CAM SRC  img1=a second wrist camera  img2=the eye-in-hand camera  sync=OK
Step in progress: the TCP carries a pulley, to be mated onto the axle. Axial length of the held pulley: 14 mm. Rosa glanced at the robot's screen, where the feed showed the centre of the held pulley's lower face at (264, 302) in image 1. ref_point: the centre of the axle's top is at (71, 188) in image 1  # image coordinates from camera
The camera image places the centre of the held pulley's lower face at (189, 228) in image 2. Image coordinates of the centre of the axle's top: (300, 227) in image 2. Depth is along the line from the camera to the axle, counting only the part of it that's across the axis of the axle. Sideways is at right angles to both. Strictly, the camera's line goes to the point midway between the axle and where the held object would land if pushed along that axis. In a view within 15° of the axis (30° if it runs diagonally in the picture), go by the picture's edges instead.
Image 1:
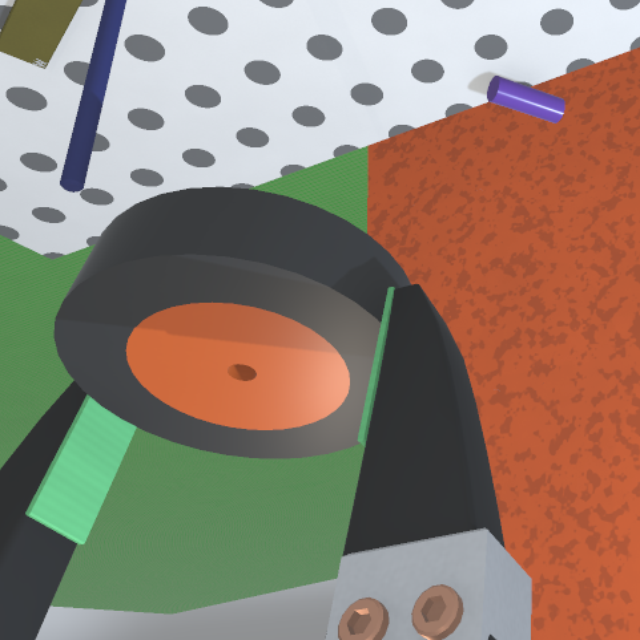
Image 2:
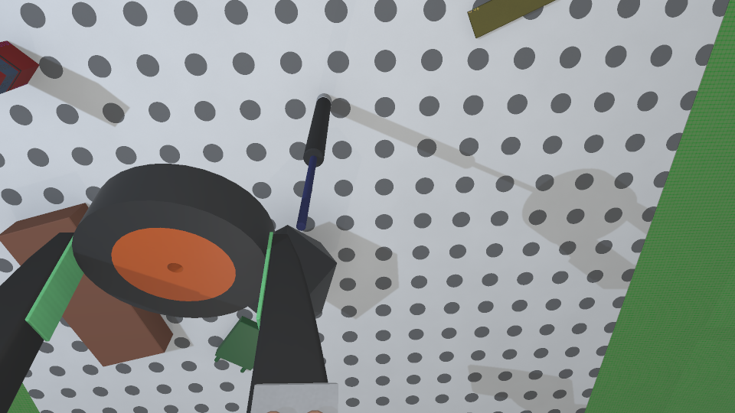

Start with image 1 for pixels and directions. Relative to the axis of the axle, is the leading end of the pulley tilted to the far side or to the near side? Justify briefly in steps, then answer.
If it were straight, the pulley would be seen about 61° from end-on
It's seen about 50° from end-on
Its tail end leans 61 - 50 = 11° to the near side, so its leading end points to the far side
=> far side
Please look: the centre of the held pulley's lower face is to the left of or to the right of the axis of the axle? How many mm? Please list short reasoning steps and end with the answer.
Leading end at (264, 302), axle at (71, 188)
Gap along the axis ≈ 24.3 mm
Pushed straight on, it lands at (274, 184)
Its miss has a component of 199.9 px right
Scale that way ≈ 6.48 px/mm
Offset = 199.9 / 6.48 = 30.8 mm
=> 30.8 mm right
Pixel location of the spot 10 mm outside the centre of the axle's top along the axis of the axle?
(59, 236)
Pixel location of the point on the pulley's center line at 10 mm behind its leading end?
(249, 349)
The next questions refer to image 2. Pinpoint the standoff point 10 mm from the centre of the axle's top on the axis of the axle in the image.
(298, 242)
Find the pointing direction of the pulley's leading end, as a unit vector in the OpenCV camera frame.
[-0.03, -0.69, 0.72]
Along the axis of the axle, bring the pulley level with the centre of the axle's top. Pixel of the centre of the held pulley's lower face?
(212, 191)
